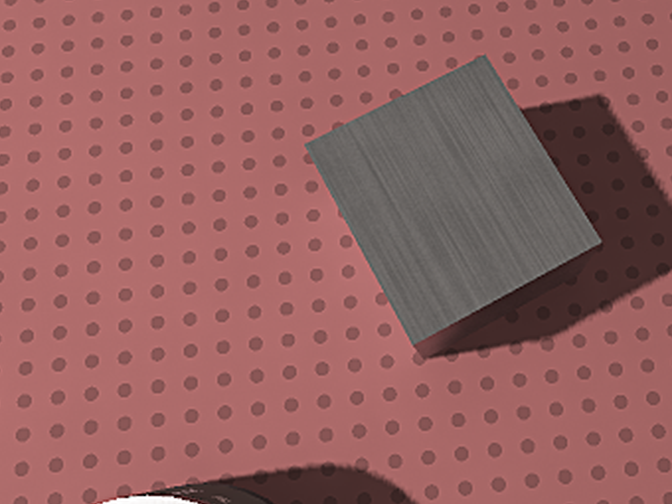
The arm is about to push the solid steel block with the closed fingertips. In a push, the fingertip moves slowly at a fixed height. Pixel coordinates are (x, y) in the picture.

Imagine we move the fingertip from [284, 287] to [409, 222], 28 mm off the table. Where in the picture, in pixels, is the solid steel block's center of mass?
[453, 214]

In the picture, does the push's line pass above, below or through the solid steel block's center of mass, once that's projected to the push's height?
Through it

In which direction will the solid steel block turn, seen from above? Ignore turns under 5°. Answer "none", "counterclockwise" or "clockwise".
none
